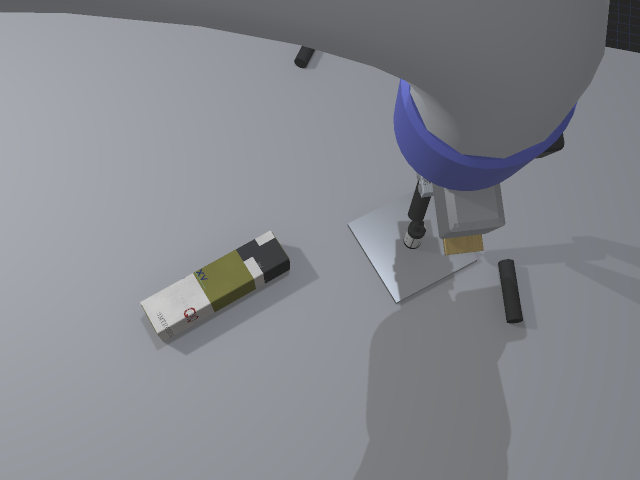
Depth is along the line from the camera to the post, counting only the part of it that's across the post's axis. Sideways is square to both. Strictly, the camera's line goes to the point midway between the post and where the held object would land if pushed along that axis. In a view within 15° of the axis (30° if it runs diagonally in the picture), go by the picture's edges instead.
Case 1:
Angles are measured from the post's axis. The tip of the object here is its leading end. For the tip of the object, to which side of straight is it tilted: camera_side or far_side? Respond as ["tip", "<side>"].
["tip", "camera_side"]

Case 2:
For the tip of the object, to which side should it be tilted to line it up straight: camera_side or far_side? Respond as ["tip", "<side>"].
["tip", "far_side"]

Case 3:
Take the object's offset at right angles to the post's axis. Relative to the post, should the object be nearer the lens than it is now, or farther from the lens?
Farther

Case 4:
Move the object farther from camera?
Yes

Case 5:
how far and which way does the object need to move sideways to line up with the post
5 mm right

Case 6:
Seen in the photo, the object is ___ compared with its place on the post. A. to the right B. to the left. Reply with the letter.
B
